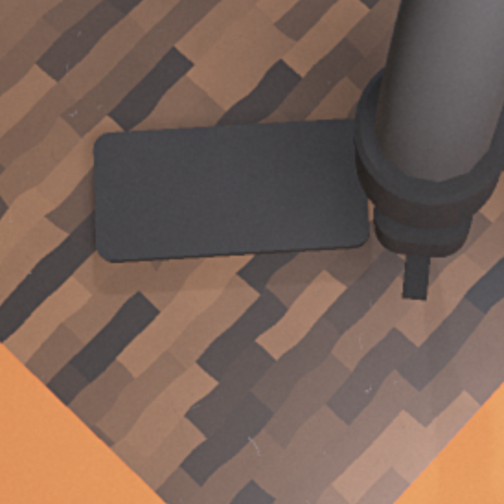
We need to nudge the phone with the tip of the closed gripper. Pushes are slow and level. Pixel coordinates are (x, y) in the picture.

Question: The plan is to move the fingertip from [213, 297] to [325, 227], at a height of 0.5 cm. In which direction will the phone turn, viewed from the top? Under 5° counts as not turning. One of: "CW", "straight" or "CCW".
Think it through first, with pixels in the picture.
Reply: In the picture, it goes mostly right.
The center of mass is at [231, 190].
The push's line passes below the center of mass.
Pushing right, below the center of mass, turns it counterclockwise.
Answer: CCW
